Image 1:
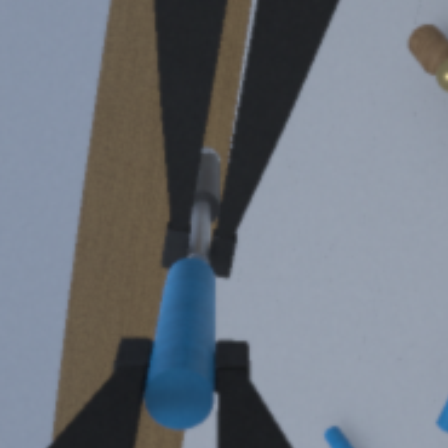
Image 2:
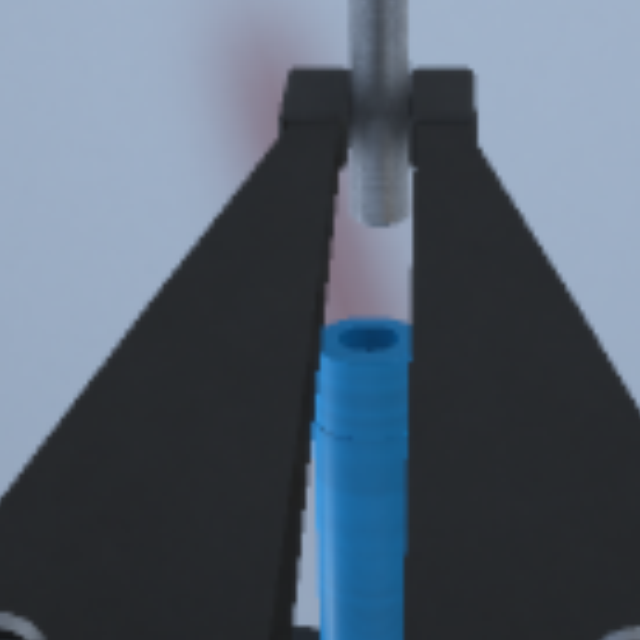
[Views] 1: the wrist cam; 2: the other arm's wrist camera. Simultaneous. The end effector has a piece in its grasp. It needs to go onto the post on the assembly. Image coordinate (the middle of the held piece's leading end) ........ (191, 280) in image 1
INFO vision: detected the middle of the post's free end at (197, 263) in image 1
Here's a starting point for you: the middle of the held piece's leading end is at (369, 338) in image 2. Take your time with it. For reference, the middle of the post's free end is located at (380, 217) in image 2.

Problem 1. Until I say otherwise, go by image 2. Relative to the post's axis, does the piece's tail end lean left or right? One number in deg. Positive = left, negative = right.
0

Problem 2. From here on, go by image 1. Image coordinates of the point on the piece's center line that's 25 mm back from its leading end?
(187, 312)

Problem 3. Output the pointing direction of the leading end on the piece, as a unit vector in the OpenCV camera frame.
[0.04, -0.25, 0.97]

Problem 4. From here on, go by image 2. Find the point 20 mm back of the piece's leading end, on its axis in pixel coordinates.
(371, 476)

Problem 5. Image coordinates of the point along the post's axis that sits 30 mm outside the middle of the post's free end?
(382, 435)

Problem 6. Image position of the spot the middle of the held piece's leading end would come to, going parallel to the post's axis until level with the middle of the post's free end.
(367, 218)

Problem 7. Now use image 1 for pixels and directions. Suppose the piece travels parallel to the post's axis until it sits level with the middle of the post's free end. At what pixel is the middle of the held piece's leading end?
(192, 262)
